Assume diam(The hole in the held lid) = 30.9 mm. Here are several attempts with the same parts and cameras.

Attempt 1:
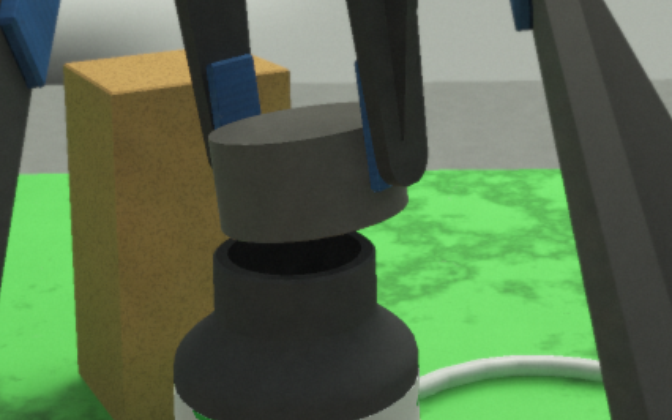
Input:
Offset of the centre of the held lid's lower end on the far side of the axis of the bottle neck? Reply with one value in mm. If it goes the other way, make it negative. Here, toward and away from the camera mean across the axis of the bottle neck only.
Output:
0.8
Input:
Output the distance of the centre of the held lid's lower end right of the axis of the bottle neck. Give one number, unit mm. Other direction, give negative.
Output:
3.9
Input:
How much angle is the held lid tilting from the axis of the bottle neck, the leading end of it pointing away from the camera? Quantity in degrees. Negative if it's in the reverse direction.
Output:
-4.9
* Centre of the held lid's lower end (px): (315, 214)
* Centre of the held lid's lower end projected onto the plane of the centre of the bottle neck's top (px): (316, 247)
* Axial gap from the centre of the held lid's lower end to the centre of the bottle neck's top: 6.2 mm

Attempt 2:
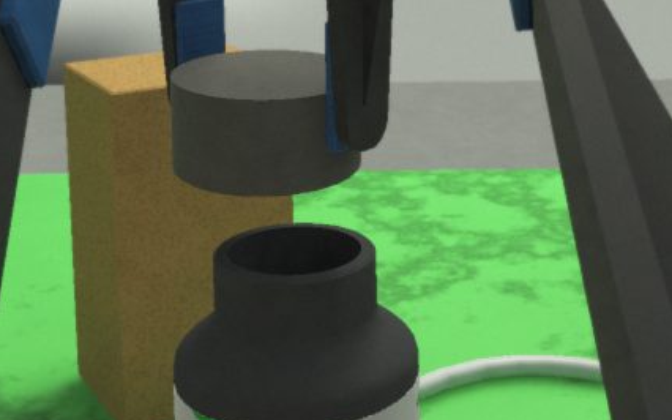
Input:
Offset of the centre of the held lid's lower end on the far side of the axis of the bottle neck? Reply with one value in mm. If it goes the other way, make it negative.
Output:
4.0
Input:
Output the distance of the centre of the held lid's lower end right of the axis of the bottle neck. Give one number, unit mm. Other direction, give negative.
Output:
-4.5
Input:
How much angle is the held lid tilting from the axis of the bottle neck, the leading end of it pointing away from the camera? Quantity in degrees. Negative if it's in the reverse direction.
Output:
2.7
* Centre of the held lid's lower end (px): (267, 163)
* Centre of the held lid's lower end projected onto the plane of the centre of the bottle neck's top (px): (269, 242)
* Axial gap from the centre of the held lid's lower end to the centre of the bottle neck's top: 15.1 mm

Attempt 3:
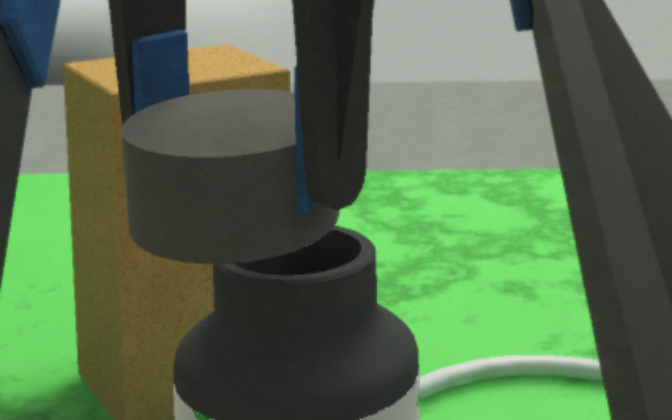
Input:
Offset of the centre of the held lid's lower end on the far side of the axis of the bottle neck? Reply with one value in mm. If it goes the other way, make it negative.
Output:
-18.4
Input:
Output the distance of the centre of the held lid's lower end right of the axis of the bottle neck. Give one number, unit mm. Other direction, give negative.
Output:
-10.0
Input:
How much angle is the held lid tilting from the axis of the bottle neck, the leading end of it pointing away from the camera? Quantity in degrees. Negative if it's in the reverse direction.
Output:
3.4
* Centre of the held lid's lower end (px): (235, 219)
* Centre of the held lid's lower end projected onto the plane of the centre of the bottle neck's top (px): (237, 293)
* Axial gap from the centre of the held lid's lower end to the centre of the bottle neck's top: 12.5 mm

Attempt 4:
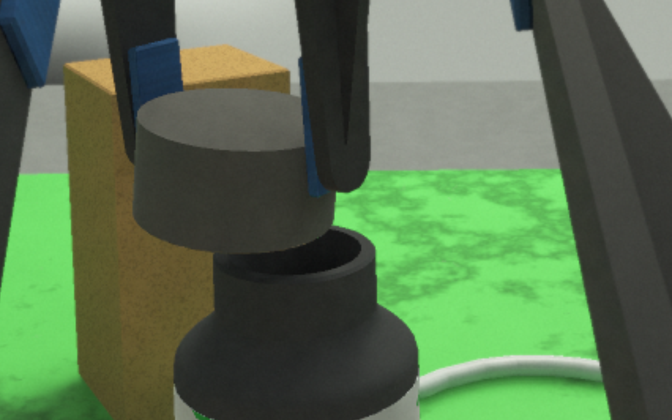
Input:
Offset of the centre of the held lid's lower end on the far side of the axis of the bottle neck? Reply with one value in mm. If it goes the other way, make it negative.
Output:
-10.2
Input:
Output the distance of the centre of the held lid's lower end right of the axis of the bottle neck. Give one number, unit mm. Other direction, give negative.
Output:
-10.3
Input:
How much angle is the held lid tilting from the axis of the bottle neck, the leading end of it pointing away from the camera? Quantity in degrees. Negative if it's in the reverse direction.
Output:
3.2
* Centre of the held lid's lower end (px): (234, 212)
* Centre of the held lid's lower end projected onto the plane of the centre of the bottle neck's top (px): (236, 274)
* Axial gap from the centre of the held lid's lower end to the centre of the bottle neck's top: 10.9 mm

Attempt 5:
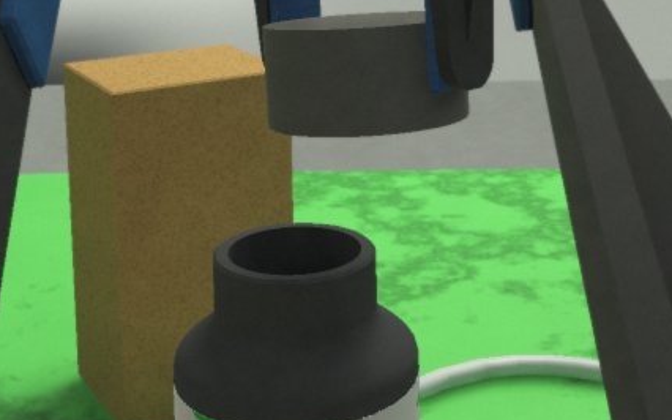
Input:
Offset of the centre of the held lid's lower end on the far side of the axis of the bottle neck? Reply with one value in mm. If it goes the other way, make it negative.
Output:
-10.7
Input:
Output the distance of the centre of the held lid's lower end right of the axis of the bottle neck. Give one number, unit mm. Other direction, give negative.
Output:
13.5
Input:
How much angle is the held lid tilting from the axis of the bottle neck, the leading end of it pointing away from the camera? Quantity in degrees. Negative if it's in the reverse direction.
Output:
-6.1
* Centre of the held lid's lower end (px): (369, 119)
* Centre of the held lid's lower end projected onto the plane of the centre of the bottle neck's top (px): (371, 269)
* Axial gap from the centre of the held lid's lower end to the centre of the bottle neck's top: 26.5 mm

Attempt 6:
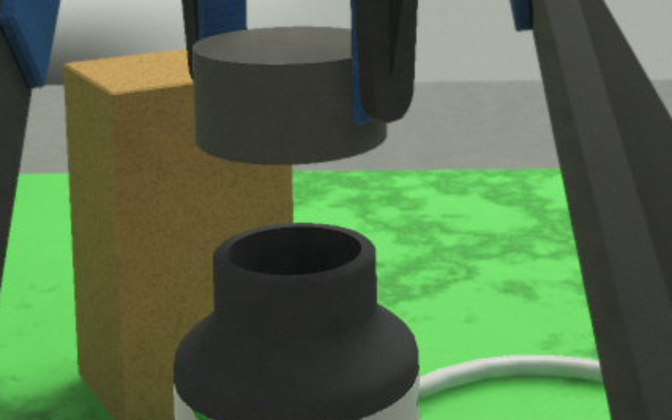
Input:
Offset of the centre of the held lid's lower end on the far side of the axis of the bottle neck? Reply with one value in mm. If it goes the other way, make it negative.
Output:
0.0
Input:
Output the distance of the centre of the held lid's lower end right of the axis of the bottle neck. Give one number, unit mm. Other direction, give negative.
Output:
0.0
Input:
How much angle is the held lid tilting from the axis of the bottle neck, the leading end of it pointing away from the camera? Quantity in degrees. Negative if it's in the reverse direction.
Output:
0.0
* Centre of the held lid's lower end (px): (292, 137)
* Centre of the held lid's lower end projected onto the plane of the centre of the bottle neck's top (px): (294, 249)
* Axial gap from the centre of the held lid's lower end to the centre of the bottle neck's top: 20.8 mm

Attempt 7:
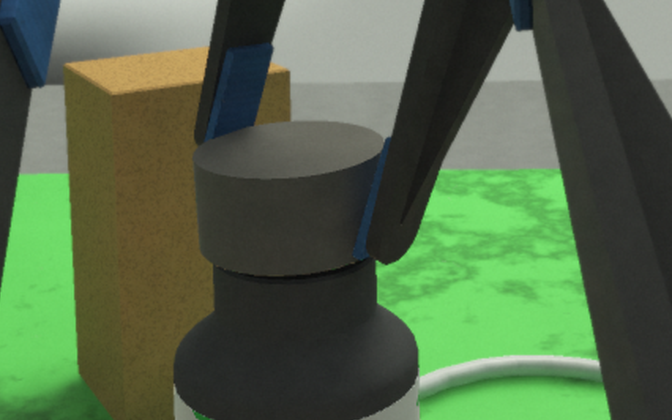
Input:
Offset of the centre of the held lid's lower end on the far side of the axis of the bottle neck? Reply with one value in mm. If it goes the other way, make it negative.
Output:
0.0
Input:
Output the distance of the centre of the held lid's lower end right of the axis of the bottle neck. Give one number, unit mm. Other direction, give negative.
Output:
0.1
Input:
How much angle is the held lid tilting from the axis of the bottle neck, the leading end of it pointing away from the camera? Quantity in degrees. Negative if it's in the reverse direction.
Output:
0.9
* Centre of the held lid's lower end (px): (295, 238)
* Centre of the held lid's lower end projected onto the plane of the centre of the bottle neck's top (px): (295, 249)
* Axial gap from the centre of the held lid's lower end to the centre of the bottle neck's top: 2.1 mm

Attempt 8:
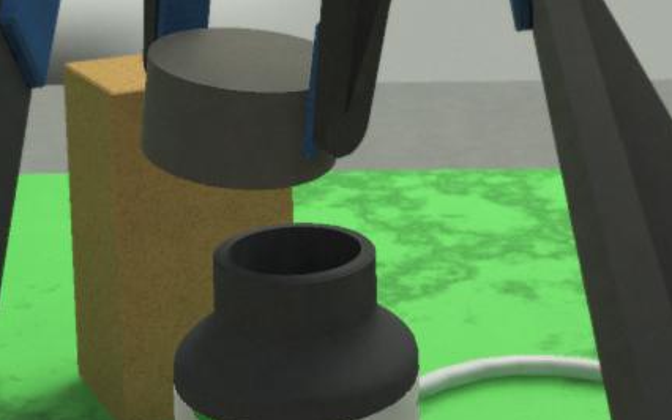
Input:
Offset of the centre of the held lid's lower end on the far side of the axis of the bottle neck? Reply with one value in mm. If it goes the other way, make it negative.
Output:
-2.9
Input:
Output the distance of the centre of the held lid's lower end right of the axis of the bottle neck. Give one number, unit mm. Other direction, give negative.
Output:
-9.3
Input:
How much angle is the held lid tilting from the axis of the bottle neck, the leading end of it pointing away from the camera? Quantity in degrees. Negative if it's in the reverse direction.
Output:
6.6
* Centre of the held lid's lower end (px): (239, 149)
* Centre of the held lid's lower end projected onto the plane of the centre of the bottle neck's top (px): (242, 258)
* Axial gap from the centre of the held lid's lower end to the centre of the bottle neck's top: 19.9 mm
